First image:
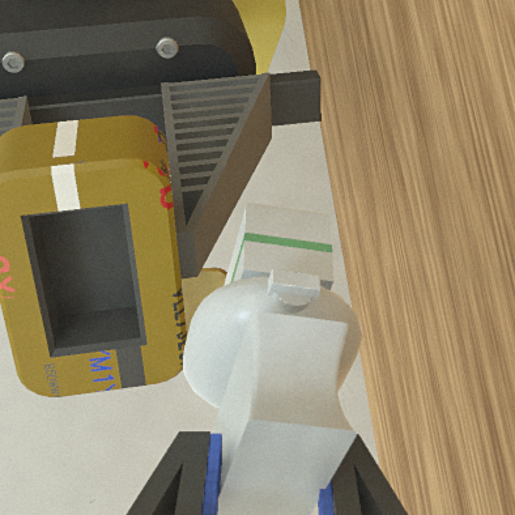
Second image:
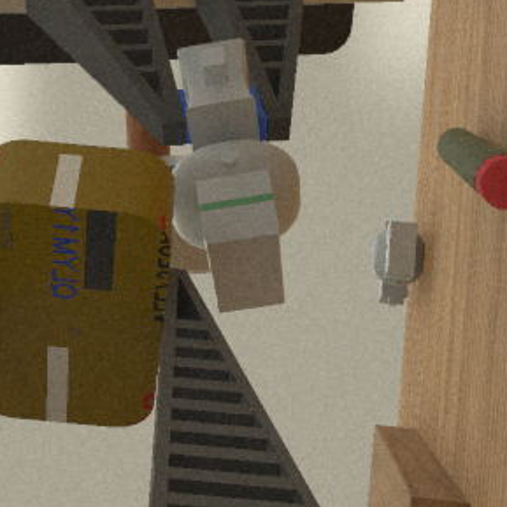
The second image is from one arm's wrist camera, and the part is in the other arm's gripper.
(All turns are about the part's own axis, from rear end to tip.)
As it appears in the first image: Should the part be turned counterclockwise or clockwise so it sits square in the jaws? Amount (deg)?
counterclockwise, 11 degrees
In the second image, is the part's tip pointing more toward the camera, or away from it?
toward
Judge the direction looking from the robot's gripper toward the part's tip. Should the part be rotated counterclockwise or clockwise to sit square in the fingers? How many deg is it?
counterclockwise, 11 degrees
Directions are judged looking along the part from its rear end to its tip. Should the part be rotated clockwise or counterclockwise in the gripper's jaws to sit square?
counterclockwise
